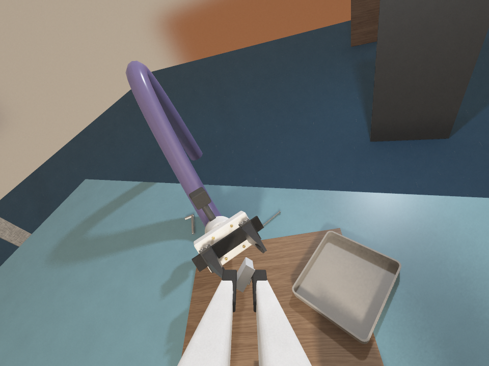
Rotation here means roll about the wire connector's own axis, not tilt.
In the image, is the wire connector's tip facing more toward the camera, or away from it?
Away

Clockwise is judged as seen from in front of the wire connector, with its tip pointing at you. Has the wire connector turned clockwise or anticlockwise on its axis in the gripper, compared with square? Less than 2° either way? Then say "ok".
Anticlockwise

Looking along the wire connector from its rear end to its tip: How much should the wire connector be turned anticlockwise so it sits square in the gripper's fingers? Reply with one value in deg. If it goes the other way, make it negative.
30

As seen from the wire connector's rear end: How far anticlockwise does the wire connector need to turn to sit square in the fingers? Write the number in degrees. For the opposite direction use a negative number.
30
